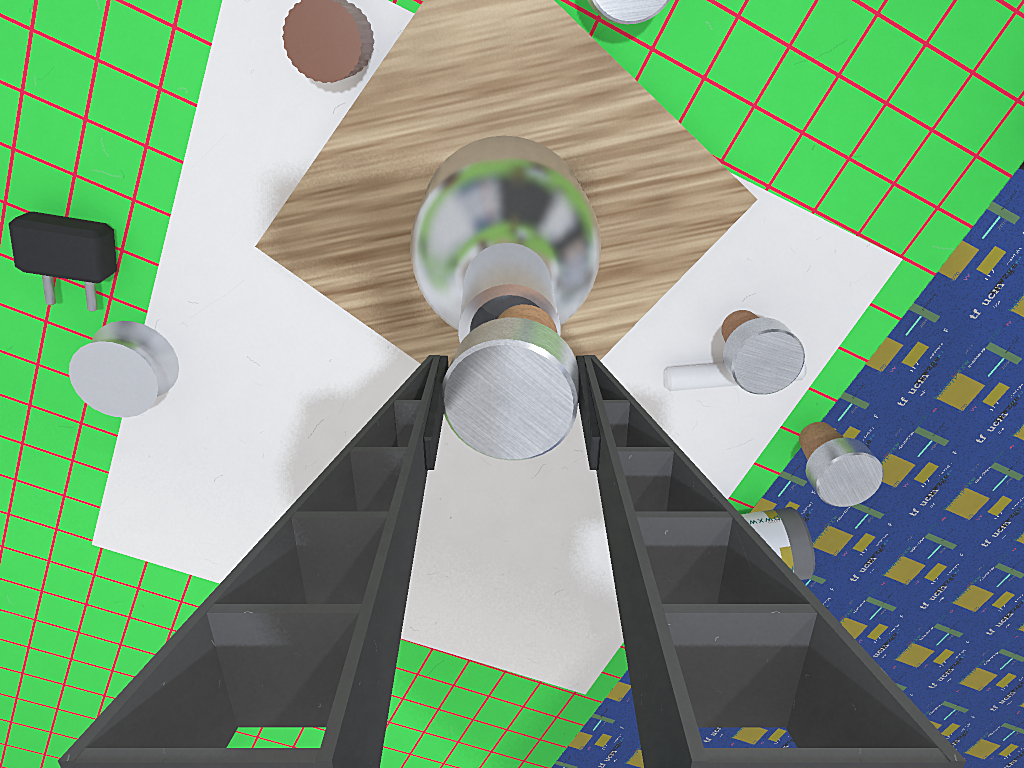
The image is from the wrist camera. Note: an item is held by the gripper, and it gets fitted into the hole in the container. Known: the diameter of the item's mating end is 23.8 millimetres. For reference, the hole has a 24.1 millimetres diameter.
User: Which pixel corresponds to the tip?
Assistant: (525, 334)

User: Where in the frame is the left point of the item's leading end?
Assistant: (493, 335)

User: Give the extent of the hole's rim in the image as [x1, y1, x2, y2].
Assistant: [469, 295, 549, 368]

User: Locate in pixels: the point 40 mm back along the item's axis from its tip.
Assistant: (509, 398)

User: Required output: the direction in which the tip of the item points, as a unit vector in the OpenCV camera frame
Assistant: [0.11, -0.45, 0.88]

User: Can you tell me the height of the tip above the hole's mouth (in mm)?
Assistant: 5 mm

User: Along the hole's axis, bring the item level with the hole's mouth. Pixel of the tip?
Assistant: (524, 328)

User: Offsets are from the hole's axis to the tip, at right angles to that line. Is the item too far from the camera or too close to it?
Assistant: Too close to the camera, by 1 mm.

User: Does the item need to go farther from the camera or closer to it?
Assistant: Farther from the camera, by 1 mm.

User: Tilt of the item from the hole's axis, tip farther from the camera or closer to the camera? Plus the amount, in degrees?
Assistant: farther, 0.7 deg

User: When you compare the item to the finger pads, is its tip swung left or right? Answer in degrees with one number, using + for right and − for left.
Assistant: 6.5

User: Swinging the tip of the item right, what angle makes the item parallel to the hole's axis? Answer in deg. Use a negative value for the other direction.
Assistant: -7.7

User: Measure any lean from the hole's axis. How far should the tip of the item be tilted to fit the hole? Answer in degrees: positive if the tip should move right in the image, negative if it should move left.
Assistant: -7.7°

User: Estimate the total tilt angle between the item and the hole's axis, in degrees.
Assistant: 7.7 deg
